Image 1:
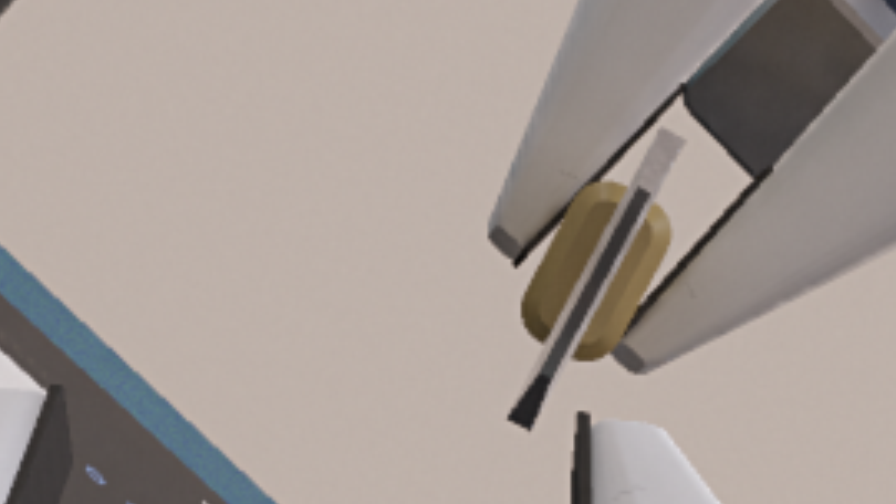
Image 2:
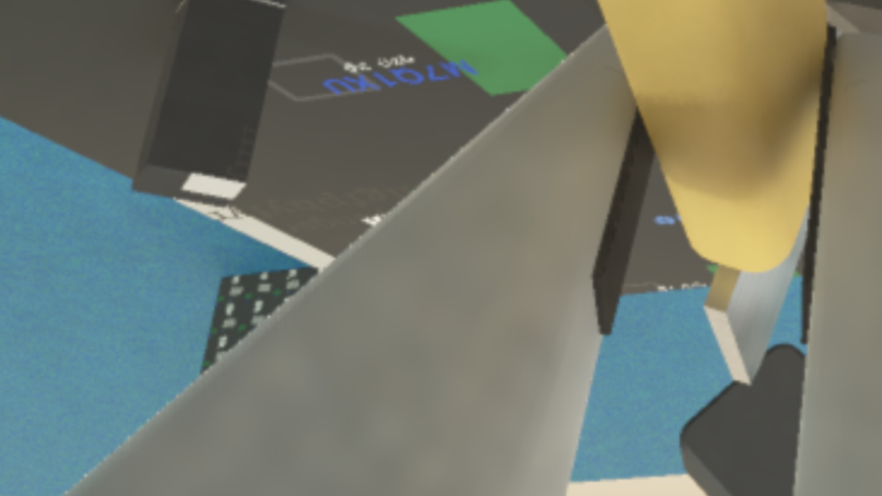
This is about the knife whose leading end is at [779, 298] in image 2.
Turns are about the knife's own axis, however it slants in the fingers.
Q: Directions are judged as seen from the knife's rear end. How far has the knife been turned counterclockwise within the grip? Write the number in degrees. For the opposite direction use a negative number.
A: -15
